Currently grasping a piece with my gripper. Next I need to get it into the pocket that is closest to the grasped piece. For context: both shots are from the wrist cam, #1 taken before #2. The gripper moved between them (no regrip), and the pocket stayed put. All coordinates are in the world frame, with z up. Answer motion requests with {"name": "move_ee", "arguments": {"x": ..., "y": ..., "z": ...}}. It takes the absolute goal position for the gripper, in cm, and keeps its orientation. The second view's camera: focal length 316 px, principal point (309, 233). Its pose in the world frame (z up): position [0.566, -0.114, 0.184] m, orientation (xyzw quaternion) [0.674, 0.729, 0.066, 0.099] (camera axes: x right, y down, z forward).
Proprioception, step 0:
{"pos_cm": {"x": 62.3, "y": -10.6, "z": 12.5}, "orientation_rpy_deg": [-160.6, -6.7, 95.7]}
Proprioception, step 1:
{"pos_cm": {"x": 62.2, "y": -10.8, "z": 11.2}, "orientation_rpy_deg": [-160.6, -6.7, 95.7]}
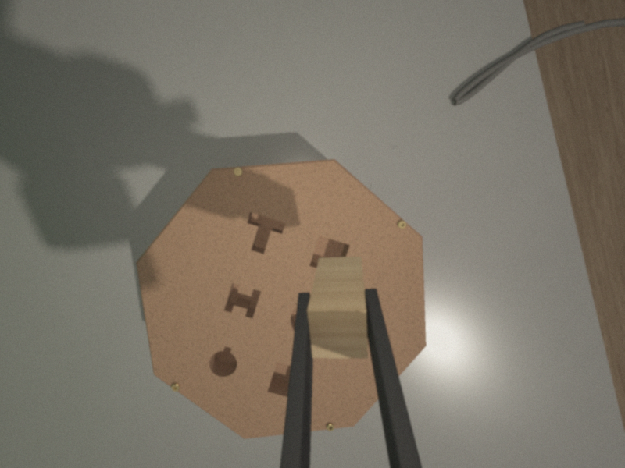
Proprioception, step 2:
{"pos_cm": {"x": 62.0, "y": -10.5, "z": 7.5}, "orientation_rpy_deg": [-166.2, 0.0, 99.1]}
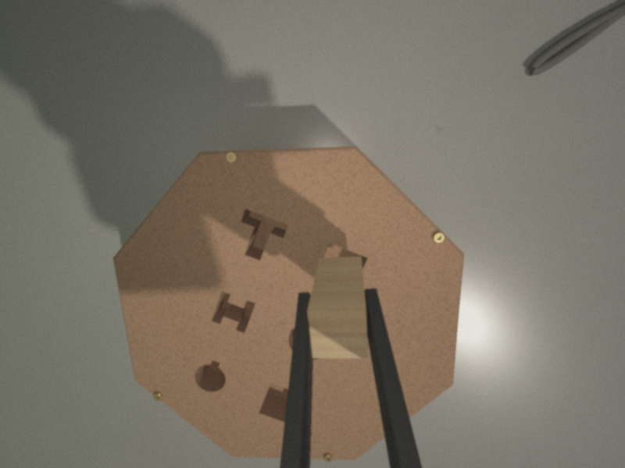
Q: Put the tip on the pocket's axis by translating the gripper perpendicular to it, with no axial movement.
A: {"name": "move_ee", "arguments": {"x": 62.0, "y": -10.5, "z": 7.5}}
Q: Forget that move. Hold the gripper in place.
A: {"name": "move_ee", "arguments": {"x": 62.0, "y": -10.5, "z": 7.5}}
